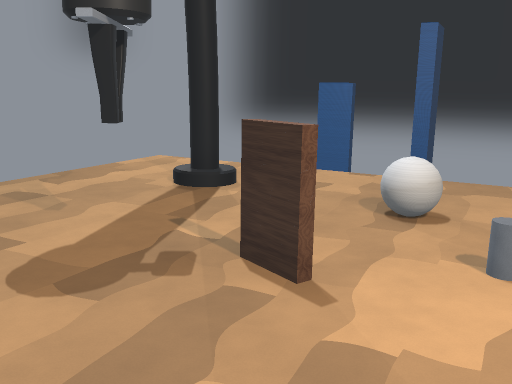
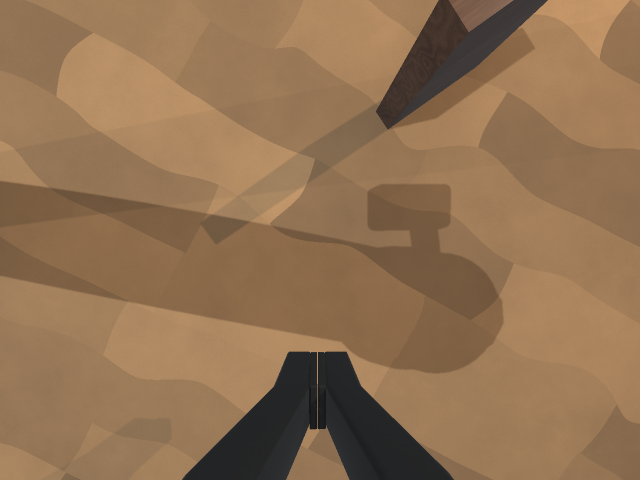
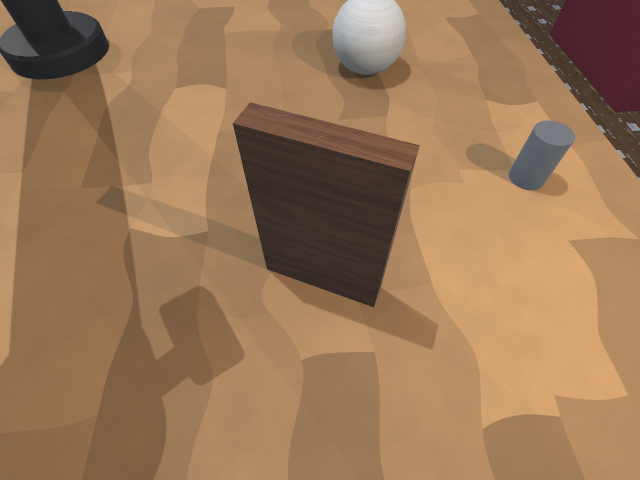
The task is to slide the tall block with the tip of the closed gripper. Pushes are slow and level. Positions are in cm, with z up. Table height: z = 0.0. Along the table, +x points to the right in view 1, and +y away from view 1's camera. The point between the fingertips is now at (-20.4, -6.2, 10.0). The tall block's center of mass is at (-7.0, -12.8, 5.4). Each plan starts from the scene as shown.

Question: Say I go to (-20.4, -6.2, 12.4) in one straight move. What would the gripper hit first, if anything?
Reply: Nothing

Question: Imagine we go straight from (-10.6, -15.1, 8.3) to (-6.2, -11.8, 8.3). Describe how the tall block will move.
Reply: It starts to tip over.
